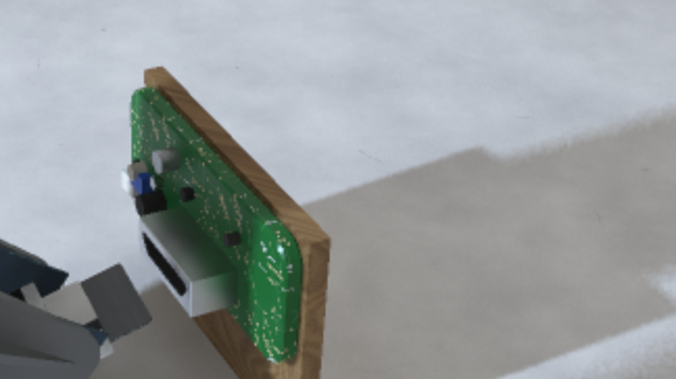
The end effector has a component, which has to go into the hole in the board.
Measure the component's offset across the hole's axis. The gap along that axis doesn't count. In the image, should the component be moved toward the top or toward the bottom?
Top
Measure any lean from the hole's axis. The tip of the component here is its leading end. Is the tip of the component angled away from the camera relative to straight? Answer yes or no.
no
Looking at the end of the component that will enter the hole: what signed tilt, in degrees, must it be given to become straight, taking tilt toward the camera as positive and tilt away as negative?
-15°
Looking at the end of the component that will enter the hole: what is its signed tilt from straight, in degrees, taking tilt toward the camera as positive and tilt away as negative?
15°
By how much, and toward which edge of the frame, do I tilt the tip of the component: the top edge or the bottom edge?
12° toward the bottom edge
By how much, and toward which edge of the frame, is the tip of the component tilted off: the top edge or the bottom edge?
12° toward the top edge
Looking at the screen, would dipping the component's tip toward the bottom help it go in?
Yes
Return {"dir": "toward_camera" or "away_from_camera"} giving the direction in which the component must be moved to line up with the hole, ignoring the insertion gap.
{"dir": "toward_camera"}
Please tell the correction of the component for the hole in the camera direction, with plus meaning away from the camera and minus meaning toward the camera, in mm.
-5.0 mm
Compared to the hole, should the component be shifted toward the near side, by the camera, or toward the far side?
Toward the near side, 5.0 mm.
